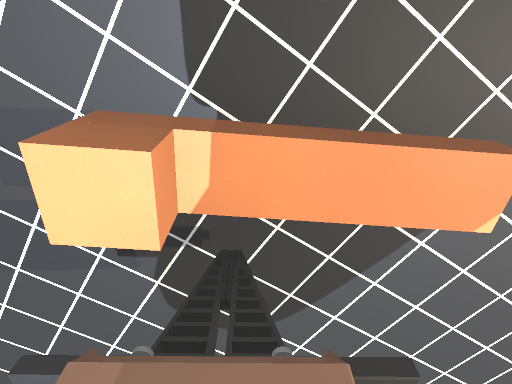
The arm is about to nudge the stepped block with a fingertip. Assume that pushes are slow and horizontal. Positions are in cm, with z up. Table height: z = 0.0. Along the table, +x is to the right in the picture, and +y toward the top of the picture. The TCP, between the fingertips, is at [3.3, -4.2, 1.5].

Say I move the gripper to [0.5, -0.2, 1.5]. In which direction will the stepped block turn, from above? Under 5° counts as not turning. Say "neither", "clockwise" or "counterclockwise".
clockwise

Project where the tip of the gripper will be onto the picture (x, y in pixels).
[152, 171]
